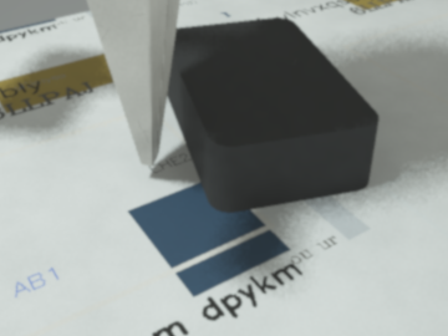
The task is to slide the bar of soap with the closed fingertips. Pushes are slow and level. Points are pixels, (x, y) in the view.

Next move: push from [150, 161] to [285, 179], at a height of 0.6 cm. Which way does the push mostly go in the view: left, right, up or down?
right

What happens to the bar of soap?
It slides, and turns counterclockwise by about 30° (seen from above).
